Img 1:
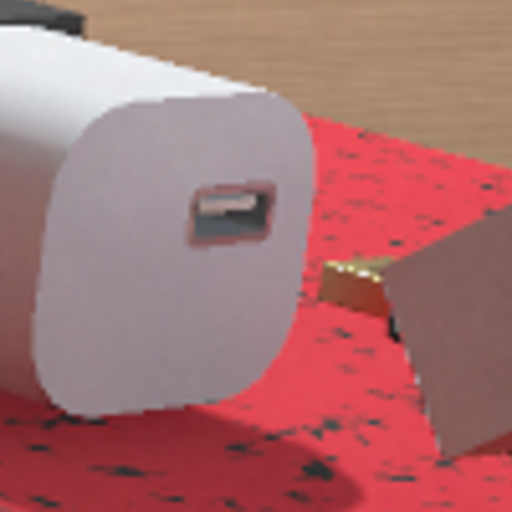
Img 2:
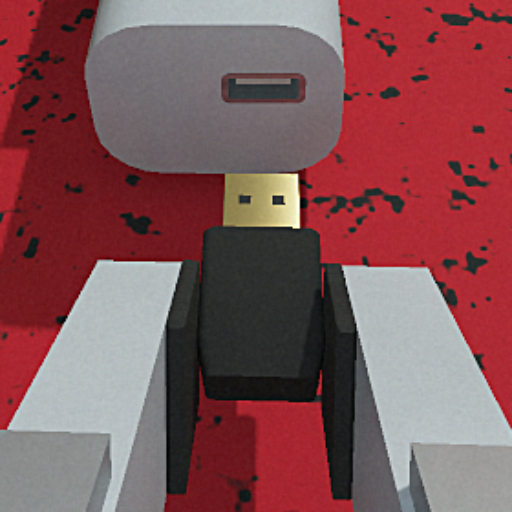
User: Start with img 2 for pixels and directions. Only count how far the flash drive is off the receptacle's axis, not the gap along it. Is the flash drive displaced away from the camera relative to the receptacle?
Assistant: Yes
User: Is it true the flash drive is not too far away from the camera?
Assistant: No
